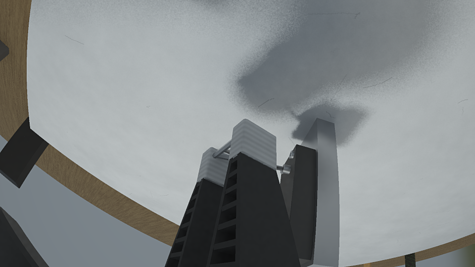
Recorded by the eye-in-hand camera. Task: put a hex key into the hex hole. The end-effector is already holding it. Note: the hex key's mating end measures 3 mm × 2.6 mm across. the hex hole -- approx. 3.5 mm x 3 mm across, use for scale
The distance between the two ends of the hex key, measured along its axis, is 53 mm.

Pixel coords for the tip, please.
[281, 168]
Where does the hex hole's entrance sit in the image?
[282, 168]
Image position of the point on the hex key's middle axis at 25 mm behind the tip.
[253, 162]
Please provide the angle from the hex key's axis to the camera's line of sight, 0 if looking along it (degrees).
43
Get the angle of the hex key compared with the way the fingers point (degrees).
74
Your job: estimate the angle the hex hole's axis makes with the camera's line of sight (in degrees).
77
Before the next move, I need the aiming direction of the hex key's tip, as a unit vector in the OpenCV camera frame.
[0.79, 0.23, 0.56]
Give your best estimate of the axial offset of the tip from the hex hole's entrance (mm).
1
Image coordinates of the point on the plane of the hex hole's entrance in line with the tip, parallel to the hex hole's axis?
[282, 168]
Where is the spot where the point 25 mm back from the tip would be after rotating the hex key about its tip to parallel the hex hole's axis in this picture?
[245, 158]
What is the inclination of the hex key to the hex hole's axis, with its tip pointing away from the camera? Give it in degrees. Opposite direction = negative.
+34
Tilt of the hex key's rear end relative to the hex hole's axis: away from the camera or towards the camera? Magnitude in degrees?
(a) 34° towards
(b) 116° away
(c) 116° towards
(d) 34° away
a
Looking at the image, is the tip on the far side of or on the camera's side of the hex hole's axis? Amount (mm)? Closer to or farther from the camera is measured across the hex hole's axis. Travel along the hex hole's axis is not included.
Can't tell exactly from this view: somewhere between 2 mm to the camera's side and 12 mm to the far side. A closer look or another angle would help.
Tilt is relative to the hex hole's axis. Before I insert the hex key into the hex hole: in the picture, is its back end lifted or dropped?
Dropped
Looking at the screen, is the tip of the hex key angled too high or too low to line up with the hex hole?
Too high
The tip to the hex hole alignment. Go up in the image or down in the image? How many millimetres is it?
0 mm
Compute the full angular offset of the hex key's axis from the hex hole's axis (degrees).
34
